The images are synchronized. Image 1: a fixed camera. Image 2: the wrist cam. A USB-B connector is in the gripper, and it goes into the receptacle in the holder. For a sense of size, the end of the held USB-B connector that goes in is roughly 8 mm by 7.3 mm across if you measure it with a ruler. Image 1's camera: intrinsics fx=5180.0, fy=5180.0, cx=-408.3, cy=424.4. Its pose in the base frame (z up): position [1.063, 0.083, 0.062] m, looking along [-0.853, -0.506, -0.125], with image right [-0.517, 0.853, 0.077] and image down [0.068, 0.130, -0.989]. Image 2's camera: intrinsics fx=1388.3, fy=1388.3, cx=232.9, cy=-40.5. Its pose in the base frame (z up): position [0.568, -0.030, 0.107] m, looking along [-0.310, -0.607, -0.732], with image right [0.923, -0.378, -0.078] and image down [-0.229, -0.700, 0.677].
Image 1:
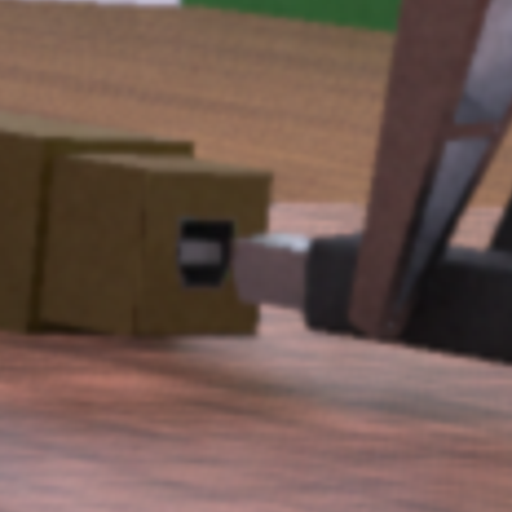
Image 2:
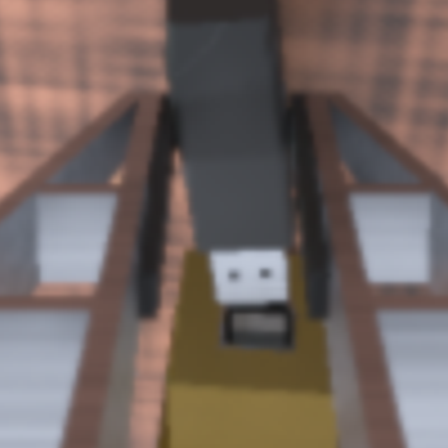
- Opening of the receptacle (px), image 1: (205, 253)
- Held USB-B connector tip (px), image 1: (256, 267)
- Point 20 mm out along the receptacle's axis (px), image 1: (325, 274)
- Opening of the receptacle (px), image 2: (258, 318)
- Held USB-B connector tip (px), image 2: (253, 276)
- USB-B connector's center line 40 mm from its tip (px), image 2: (223, 41)
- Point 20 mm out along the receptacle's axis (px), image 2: (261, 219)
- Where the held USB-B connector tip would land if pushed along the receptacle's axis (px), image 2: (252, 313)
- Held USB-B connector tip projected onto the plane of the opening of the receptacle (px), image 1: (209, 259)
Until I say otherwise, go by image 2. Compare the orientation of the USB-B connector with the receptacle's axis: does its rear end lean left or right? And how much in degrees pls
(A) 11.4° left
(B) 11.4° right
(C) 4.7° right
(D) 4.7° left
D
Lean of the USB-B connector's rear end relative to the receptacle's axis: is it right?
No
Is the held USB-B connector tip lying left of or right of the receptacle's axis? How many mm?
Left, 0.8 mm
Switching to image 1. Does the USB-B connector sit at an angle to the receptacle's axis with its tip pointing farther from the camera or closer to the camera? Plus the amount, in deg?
Closer, 4.7°
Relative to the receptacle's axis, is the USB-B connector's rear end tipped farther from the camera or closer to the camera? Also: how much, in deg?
Farther, 4.7°
